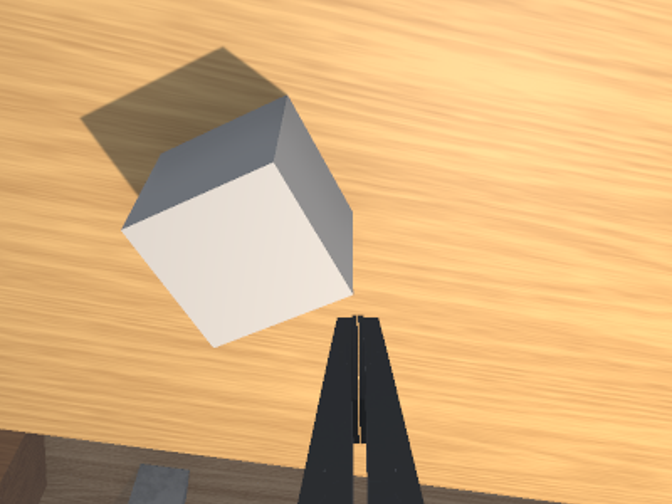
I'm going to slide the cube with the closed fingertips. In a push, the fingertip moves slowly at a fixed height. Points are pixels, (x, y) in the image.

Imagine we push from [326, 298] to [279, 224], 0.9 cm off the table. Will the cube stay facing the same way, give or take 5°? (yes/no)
yes
